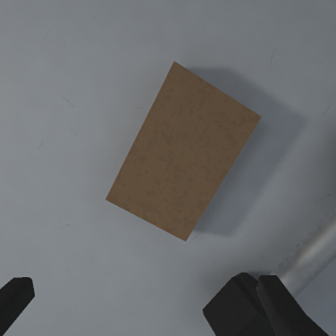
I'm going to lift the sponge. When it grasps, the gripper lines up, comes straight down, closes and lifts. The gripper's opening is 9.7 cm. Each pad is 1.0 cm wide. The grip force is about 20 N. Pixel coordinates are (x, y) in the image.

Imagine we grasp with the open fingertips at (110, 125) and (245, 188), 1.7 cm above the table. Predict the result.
It's held firmly, and lifts cleanly.
